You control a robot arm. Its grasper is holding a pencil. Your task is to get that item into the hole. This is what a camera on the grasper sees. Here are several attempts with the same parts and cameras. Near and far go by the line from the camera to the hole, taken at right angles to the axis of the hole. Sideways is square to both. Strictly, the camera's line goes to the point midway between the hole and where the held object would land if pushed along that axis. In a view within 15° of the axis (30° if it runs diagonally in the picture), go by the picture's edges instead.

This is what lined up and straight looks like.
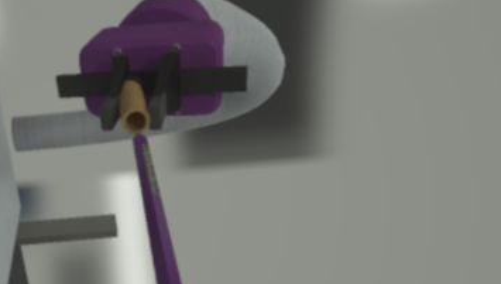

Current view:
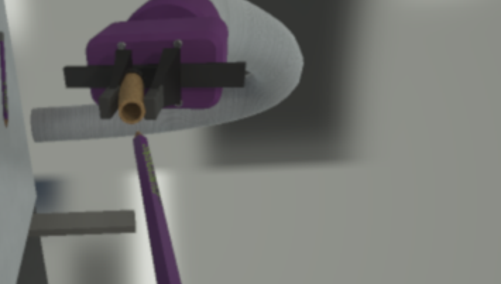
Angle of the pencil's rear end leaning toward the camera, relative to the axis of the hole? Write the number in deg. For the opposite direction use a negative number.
0.3

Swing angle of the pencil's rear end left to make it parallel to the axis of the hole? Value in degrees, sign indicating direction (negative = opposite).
3.7

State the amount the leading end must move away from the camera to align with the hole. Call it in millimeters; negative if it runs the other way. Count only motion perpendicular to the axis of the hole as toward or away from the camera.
0.1

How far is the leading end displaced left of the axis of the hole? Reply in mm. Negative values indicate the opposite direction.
-2.7
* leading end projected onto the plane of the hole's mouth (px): (136, 111)

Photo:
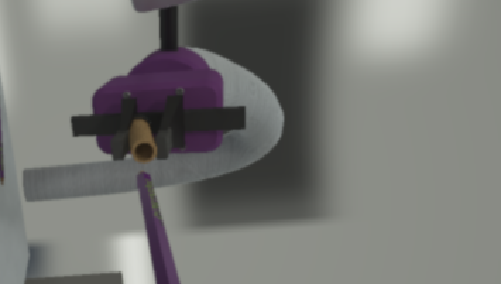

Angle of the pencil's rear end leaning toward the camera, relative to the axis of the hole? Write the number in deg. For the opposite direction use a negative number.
2.1

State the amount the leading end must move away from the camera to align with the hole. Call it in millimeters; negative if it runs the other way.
-0.8

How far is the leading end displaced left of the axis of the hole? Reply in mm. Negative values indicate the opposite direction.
3.5
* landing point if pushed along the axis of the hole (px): (138, 154)

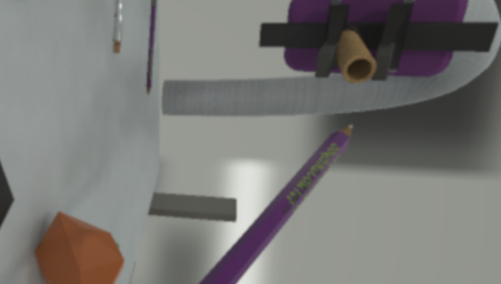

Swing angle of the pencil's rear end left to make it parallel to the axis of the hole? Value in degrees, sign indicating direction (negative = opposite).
-22.4

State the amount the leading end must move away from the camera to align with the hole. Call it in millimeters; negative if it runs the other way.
-0.5

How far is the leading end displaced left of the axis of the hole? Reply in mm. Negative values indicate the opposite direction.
11.0
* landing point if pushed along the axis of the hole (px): (334, 82)

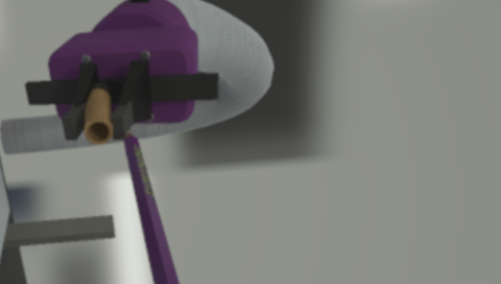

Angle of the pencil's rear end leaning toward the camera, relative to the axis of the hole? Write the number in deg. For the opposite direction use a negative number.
0.0

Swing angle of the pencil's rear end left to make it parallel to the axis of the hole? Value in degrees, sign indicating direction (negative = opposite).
2.1

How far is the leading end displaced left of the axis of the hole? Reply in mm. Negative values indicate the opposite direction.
-13.6
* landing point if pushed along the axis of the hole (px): (127, 129)

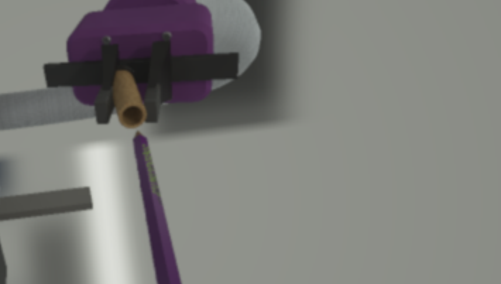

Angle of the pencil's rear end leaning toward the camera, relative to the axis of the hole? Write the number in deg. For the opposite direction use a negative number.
4.9

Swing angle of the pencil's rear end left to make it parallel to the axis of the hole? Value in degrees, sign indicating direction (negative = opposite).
-2.7

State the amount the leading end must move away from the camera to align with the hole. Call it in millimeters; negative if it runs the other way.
-2.9

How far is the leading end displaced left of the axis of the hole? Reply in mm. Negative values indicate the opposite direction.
-0.2
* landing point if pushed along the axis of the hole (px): (134, 121)

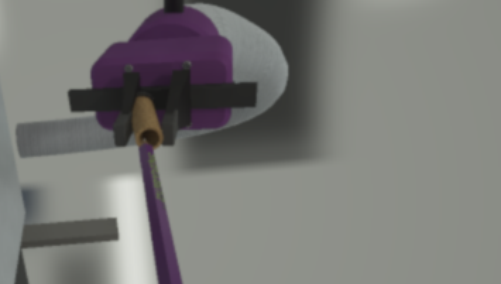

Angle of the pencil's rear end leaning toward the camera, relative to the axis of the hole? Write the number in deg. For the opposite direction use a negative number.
2.3

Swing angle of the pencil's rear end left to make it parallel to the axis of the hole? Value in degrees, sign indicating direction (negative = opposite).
-0.9

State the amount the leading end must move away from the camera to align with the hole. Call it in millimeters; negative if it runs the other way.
4.8

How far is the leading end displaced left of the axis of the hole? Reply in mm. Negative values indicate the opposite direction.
2.6
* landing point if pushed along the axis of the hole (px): (141, 131)
